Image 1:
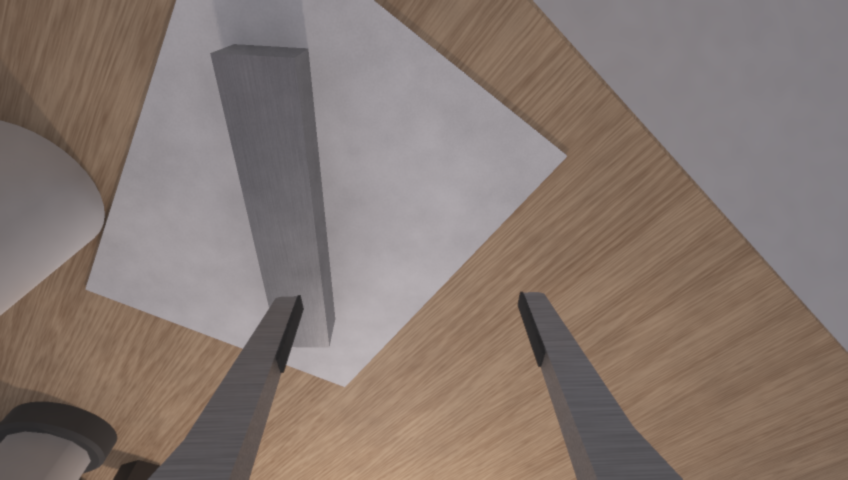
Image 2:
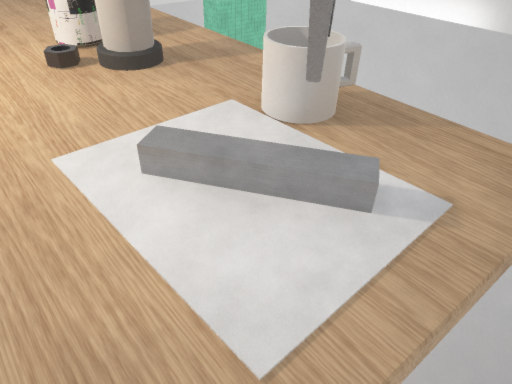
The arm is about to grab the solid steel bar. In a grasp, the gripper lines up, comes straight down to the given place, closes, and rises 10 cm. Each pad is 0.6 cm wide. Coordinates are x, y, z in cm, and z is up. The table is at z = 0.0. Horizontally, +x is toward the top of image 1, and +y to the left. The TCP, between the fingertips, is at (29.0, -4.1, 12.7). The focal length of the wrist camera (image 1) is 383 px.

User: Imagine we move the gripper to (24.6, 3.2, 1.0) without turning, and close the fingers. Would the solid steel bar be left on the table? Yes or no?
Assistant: No

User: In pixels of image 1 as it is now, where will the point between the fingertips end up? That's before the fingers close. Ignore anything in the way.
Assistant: (290, 222)

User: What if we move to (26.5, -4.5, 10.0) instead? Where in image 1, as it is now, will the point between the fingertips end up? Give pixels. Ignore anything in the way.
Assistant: (422, 299)

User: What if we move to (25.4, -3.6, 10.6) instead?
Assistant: (400, 330)

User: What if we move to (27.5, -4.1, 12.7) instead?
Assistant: (412, 334)

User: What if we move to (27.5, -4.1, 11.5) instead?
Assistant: (412, 309)

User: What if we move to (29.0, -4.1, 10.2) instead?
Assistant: (410, 251)

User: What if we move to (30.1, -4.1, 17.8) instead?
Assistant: (412, 461)

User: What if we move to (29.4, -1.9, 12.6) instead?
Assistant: (334, 288)

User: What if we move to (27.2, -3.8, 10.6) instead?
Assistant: (402, 296)
